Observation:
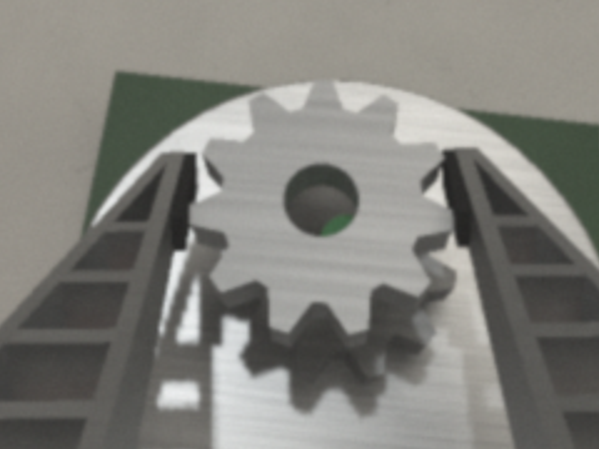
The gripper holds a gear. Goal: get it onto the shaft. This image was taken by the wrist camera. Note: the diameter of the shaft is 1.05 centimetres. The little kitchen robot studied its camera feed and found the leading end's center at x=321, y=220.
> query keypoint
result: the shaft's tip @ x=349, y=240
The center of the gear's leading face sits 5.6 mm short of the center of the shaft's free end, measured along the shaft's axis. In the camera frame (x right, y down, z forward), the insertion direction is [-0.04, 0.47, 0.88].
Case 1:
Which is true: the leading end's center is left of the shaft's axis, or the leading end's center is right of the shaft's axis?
Left
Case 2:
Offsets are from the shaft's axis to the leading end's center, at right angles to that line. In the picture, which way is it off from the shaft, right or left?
left
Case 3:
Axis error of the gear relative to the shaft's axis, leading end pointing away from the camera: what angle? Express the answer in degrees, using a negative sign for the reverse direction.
-1
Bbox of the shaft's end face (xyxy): [329, 220, 368, 260]
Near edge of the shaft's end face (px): x=344, y=259
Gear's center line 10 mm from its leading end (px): x=321, y=202
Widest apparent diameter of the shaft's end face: 40 px
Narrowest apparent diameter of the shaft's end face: 38 px
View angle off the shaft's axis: 15°
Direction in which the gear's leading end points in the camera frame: [0.02, 0.50, 0.87]
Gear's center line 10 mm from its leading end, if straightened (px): x=325, y=204
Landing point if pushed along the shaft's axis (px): x=319, y=228
